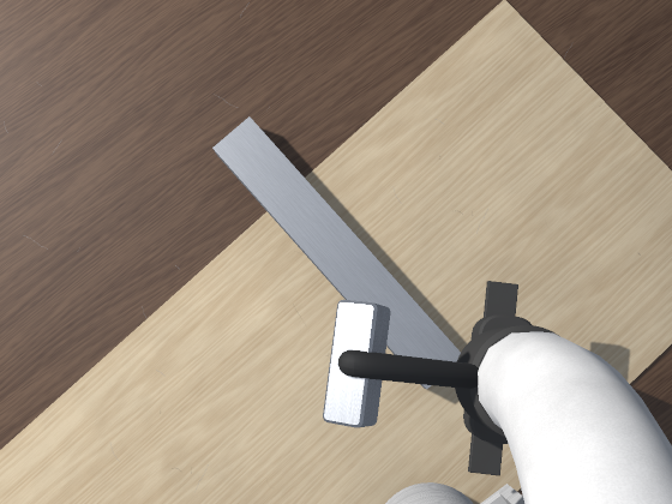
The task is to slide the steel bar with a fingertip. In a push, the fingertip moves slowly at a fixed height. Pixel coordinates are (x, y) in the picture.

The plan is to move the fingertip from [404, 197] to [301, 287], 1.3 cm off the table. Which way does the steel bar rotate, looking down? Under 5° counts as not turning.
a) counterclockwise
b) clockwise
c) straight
b
